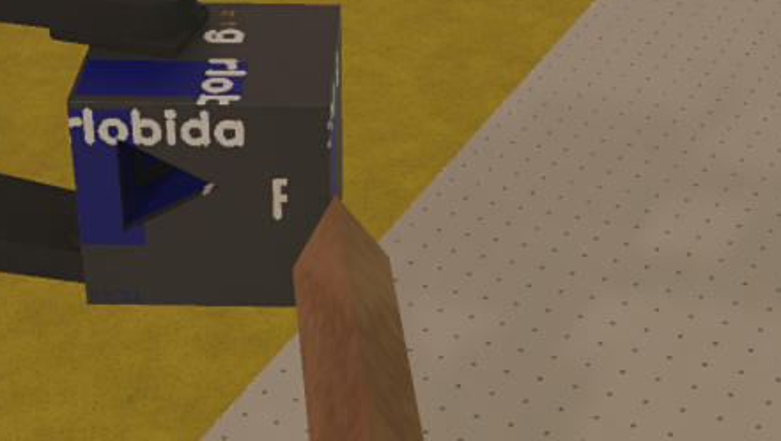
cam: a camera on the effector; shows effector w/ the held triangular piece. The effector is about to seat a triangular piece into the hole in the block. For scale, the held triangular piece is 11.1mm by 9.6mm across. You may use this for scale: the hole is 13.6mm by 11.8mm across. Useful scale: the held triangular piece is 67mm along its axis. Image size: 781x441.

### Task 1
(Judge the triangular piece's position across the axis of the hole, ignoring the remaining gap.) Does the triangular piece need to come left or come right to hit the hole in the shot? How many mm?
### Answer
Left, 22.3 mm
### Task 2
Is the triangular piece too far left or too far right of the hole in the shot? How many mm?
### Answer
Right, 22.3 mm
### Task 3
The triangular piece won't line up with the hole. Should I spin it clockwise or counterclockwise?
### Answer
Spin it 27.0° counterclockwise.
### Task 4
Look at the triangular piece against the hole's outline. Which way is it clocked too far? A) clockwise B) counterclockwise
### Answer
A
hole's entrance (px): (152, 186)
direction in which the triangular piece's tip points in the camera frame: [-0.15, -0.44, 0.89]
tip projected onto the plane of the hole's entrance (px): (344, 186)
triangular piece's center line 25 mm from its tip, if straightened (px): (324, 397)
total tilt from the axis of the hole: 8.5 degrees
